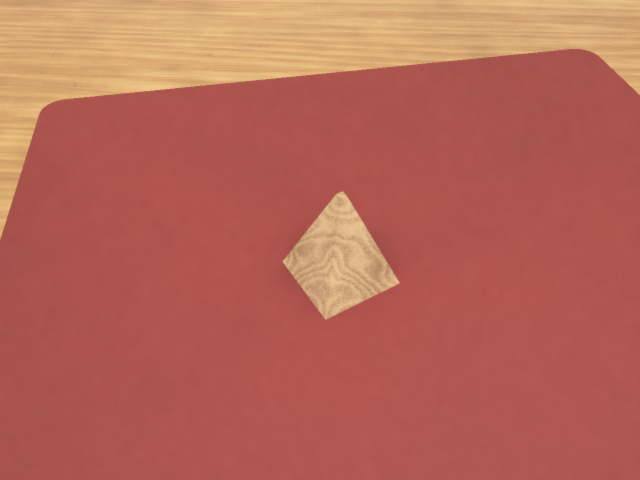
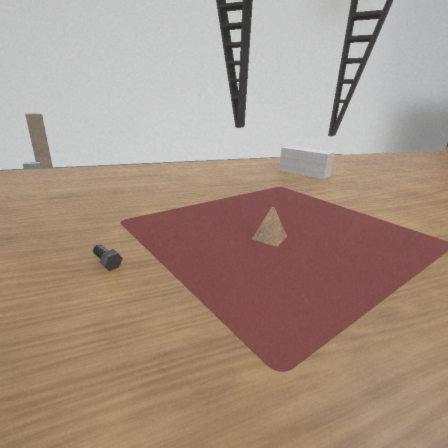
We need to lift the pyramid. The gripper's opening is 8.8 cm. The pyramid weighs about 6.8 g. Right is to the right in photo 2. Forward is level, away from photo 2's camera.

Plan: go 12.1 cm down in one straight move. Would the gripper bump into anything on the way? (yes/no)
yes
